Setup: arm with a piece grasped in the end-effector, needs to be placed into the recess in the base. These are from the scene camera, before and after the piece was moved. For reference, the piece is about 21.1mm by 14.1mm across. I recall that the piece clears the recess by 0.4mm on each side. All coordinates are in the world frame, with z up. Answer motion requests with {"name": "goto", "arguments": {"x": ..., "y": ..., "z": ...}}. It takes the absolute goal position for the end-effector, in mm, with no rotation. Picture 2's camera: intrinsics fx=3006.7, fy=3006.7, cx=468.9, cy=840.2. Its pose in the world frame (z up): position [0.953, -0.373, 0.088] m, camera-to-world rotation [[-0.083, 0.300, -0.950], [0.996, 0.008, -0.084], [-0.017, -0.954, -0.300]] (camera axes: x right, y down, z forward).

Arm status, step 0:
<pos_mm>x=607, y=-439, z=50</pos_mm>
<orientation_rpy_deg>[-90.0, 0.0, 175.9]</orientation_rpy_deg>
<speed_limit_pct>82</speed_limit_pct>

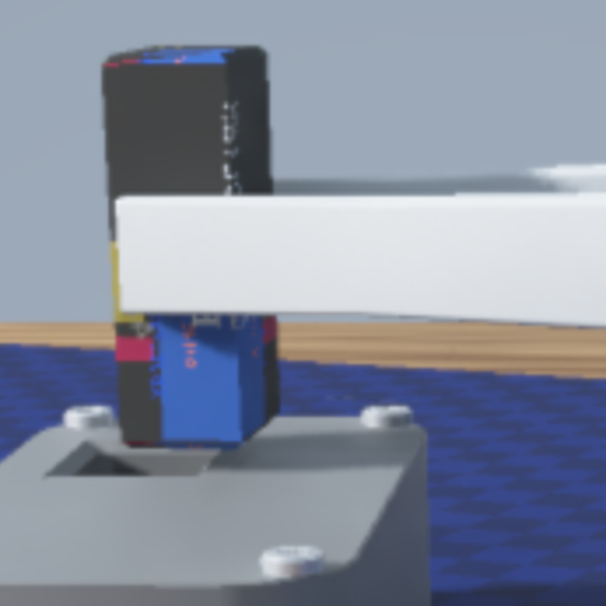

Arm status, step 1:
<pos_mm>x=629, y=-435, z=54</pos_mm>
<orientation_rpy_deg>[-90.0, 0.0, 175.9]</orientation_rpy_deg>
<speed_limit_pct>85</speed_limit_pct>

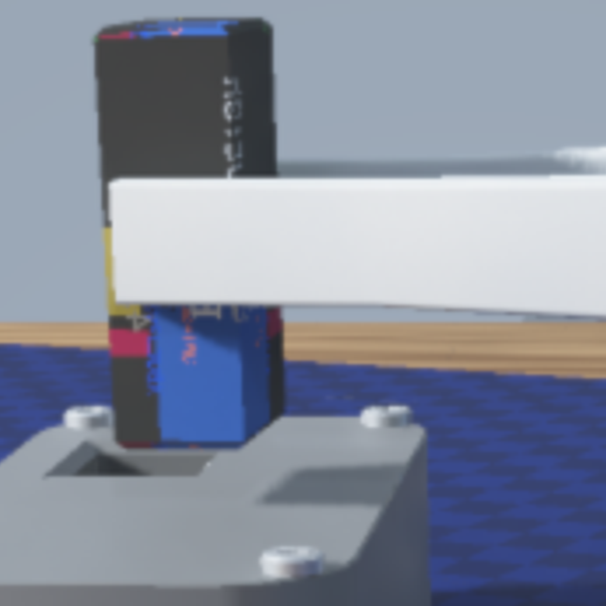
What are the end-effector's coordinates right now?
x=629, y=-435, z=54
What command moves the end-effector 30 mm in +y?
{"name": "goto", "arguments": {"x": 629, "y": -405, "z": 54}}
